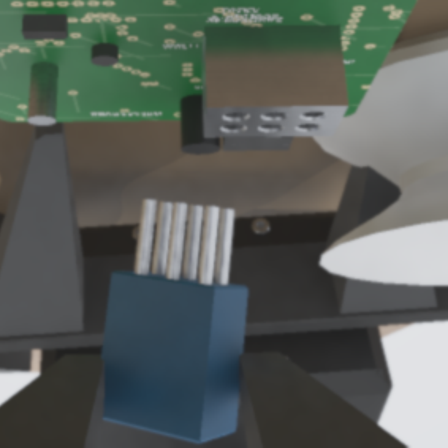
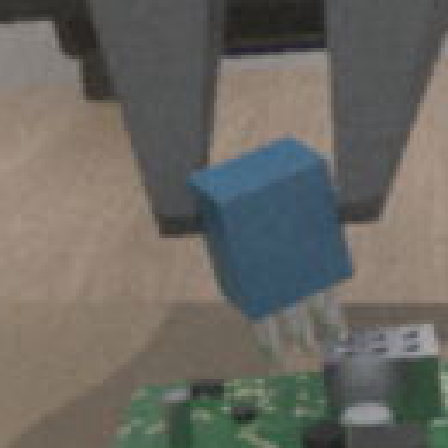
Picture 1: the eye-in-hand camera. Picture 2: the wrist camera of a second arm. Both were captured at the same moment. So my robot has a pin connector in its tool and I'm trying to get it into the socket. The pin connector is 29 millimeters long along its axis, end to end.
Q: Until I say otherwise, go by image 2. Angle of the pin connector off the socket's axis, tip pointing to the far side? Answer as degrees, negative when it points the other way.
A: +12
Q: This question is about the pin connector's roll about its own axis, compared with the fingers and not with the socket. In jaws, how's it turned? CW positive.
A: -28°
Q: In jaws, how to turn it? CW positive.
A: +28°
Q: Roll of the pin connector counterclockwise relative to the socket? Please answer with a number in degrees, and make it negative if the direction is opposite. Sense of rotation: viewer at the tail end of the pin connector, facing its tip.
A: +27
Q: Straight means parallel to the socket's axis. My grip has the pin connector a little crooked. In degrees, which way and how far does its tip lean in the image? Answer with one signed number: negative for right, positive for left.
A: -8°
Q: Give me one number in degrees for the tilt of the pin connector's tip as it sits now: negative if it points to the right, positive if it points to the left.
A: -8°
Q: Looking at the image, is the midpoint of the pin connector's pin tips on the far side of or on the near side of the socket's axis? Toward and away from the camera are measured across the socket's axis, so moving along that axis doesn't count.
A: Near side
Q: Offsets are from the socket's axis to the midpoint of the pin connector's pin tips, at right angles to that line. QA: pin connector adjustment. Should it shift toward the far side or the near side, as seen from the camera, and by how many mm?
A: Far side, 16 mm
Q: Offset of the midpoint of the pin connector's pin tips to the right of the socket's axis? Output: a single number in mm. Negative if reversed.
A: -12
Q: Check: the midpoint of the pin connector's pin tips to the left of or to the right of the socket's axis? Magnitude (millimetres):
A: Left, 12 mm
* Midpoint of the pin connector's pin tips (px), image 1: (188, 204)
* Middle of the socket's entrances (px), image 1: (272, 122)
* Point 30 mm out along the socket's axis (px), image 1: (289, 366)
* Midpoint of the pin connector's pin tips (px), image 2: (302, 344)
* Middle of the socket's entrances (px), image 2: (379, 343)
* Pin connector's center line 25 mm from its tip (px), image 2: (263, 195)
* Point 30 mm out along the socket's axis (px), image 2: (366, 161)
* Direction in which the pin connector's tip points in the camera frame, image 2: [0.18, 0.86, 0.48]
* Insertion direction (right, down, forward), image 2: [0.07, 0.95, 0.30]
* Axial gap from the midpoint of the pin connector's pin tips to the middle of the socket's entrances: 7 mm
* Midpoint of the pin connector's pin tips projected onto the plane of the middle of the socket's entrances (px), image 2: (306, 389)
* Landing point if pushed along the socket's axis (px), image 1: (187, 156)
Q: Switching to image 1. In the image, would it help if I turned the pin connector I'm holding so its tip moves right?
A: No
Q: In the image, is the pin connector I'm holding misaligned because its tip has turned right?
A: Yes
